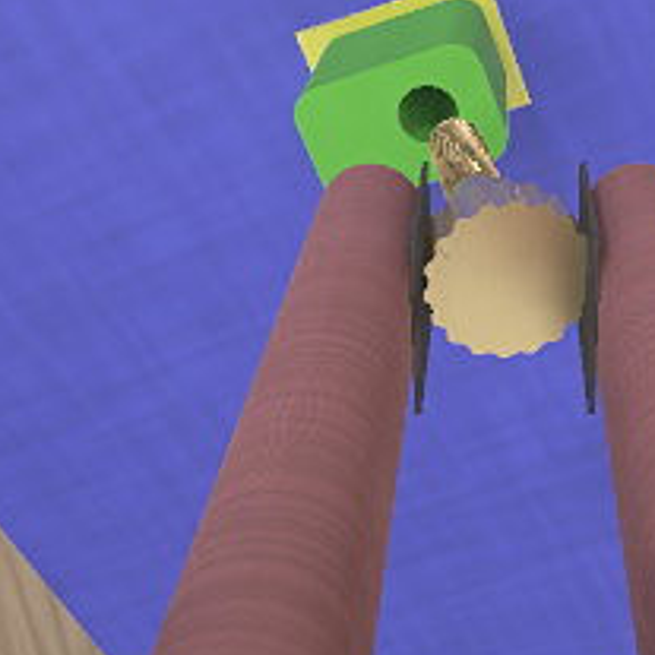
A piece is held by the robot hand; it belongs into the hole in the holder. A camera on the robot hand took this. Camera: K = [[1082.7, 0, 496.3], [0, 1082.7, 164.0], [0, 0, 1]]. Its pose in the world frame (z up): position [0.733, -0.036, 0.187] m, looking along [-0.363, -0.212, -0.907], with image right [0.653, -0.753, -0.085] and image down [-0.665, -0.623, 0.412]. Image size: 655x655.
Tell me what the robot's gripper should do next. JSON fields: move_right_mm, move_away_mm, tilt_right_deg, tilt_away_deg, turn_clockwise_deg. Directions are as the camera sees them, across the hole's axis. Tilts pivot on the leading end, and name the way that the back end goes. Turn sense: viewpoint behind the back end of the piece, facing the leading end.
{"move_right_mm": -4.7, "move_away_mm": -0.1, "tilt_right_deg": -10, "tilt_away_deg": 4, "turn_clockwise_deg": 0}
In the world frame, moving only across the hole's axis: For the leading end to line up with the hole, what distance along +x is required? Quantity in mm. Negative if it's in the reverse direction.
-2.4
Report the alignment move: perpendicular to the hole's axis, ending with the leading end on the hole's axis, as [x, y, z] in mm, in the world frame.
[-2.4, 4.0, 0.3]
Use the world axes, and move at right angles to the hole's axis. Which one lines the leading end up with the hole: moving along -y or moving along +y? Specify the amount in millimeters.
+y, 4.0 mm
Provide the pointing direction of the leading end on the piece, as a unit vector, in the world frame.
[-0.21, 0.15, -0.97]
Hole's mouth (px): [428, 114]
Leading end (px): [455, 142]
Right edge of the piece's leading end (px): [480, 144]
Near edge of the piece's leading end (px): [458, 117]
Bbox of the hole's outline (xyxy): [397, 85, 458, 142]
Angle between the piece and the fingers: 10.2°
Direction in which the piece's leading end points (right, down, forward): [-0.17, -0.35, 0.92]
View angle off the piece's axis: 20.9°
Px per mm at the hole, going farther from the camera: 6.0
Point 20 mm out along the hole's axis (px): [418, 164]
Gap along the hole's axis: 9.7 mm
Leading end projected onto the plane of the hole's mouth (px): [457, 119]
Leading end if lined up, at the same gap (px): [423, 137]
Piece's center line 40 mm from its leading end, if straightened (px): [440, 271]
